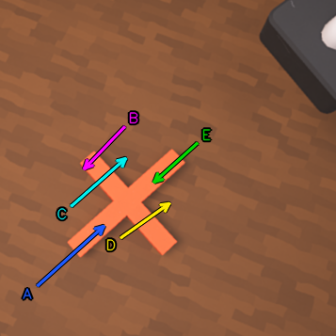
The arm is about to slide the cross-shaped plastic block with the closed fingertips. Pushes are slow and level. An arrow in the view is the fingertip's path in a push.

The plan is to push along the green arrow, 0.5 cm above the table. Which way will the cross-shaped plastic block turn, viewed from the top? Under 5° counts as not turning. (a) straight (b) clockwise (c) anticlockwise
a
